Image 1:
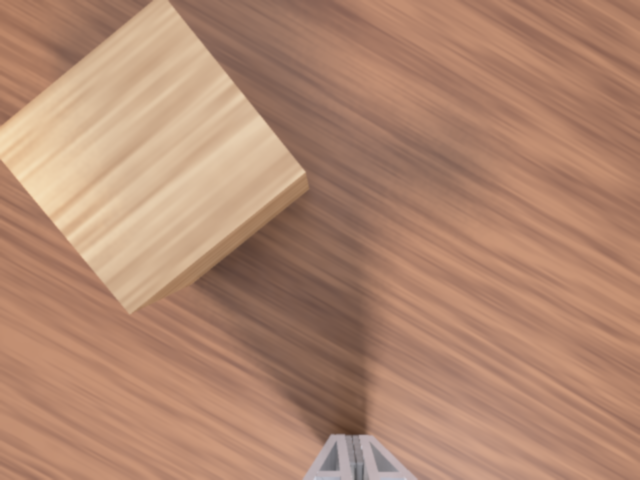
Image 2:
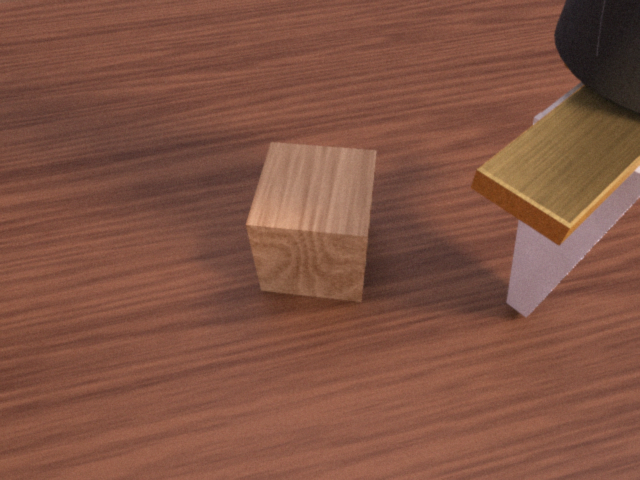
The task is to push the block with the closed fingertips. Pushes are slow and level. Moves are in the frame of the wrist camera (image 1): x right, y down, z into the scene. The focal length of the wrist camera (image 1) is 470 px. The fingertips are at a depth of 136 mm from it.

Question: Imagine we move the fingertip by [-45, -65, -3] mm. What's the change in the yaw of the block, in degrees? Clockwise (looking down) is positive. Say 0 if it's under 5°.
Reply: 38
